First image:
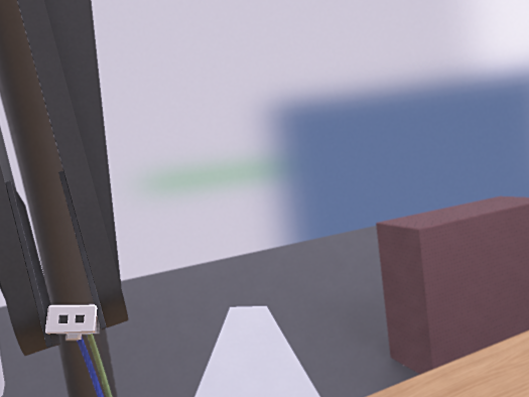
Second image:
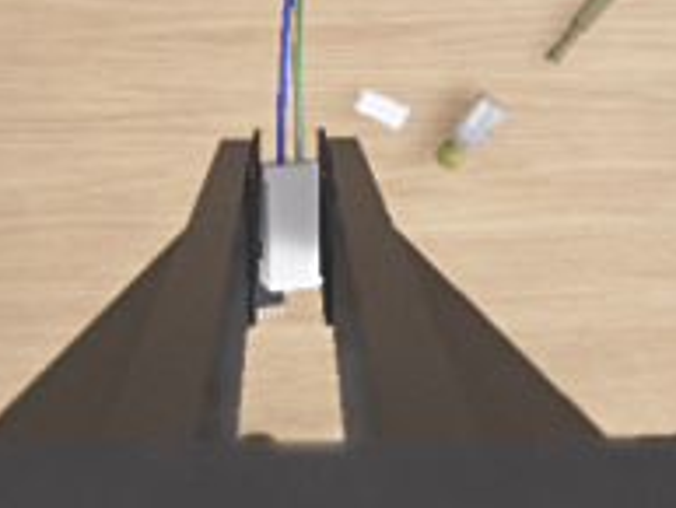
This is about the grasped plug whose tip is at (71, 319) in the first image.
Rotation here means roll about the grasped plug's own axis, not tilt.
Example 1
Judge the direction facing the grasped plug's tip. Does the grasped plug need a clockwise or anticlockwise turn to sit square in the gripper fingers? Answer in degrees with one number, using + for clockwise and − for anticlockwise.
-19
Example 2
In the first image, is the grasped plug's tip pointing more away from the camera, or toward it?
toward
